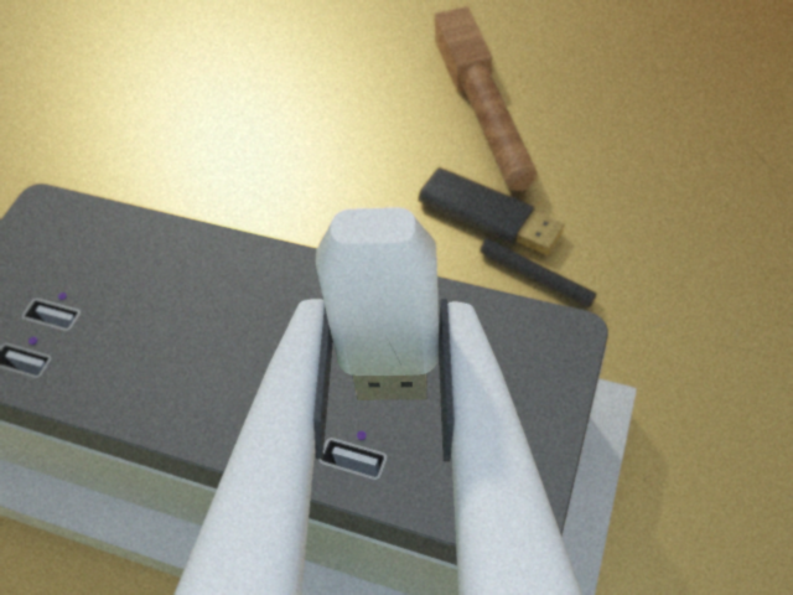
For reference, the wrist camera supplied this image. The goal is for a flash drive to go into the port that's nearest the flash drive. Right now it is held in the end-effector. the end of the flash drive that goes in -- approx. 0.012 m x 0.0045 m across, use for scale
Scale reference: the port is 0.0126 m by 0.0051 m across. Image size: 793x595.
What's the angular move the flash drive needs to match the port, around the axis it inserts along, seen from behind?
18 degrees clockwise

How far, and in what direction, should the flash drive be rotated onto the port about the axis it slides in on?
18 degrees clockwise

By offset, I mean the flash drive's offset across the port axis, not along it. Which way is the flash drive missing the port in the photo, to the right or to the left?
It's missing it to the right.

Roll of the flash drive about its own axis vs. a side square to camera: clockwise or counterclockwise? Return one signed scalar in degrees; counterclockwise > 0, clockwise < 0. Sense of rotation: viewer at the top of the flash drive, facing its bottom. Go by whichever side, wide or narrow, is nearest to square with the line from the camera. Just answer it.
-7

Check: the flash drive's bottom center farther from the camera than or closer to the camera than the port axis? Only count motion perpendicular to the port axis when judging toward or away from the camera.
Closer

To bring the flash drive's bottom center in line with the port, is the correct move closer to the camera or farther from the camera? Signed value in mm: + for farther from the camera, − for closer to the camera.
+6

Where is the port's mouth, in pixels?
(352, 458)

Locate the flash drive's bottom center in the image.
(392, 388)

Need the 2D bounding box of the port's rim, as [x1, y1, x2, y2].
[320, 439, 385, 477]

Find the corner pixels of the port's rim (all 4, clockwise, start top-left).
(329, 439), (385, 455), (377, 477), (320, 461)

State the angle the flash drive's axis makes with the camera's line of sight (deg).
28

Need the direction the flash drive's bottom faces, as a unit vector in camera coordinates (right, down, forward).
[0.05, 0.56, 0.83]

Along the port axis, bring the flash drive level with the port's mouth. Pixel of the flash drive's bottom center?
(405, 472)
